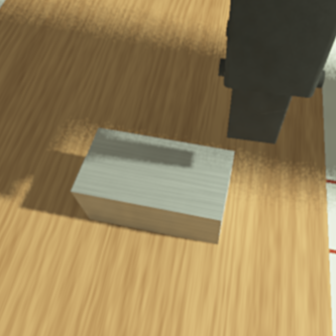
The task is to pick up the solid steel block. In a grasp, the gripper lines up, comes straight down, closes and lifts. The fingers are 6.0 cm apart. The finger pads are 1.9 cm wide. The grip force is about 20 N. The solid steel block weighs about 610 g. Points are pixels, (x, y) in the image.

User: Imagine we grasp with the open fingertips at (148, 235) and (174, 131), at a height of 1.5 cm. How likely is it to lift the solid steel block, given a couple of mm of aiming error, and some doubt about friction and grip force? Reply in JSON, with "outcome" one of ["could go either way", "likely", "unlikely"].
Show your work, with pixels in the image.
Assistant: Way in: clear.
The fingers overlap it by 1.7 cm from their tips.
Width at the pads: 3.5 cm
Once gripped, the pads press on it head-on.
Weight: about 610 g
Center of mass: (158, 186), 0.1 cm horizontally from the middle of where it's gripped
The pads can hold that.
Answer: {"outcome": "likely"}
